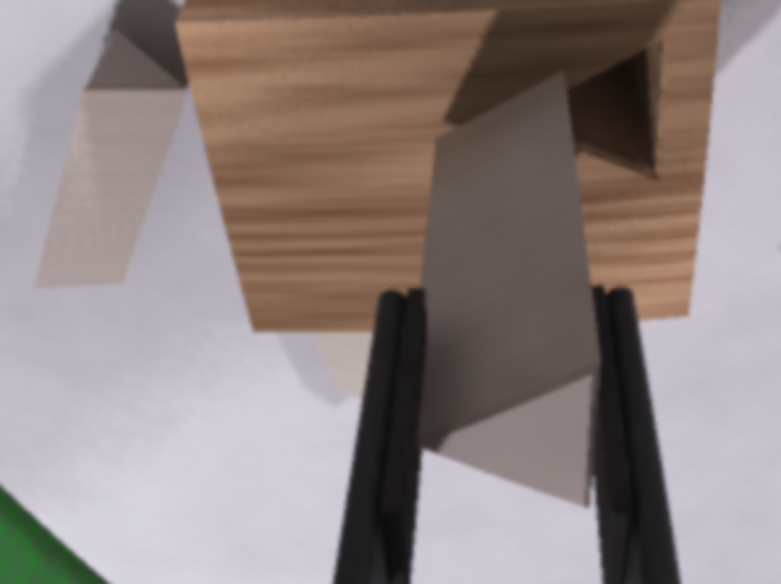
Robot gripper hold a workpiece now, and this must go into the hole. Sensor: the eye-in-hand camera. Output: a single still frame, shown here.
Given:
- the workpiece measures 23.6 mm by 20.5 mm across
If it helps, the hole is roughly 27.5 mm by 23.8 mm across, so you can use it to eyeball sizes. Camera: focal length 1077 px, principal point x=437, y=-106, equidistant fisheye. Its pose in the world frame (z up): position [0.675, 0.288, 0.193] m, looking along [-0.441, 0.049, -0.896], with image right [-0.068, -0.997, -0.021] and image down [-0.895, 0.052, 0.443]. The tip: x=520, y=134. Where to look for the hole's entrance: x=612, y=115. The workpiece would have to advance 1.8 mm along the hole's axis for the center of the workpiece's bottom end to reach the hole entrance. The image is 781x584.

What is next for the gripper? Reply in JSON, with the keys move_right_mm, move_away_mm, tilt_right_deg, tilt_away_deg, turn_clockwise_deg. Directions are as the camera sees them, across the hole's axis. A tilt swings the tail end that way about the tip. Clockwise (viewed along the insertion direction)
{"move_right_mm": 15.1, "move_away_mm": -0.1, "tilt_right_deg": 0, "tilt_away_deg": 10, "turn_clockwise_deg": -1}
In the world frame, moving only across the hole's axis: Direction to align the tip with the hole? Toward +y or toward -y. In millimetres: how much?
-y, 15 mm
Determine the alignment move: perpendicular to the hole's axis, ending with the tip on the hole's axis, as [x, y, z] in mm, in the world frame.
[1.5, -15.1, 0.0]
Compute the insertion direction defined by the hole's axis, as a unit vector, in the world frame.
[0.00, 0.00, -1.00]
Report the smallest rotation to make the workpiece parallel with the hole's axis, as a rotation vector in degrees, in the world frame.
[1, -10, 0]
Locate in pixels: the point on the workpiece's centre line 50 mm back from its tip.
x=527, y=331
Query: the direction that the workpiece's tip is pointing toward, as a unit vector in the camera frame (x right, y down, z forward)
[0.05, -0.28, 0.96]
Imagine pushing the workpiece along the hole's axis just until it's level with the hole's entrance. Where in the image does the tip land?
x=519, y=127
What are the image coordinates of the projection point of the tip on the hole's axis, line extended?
x=613, y=122
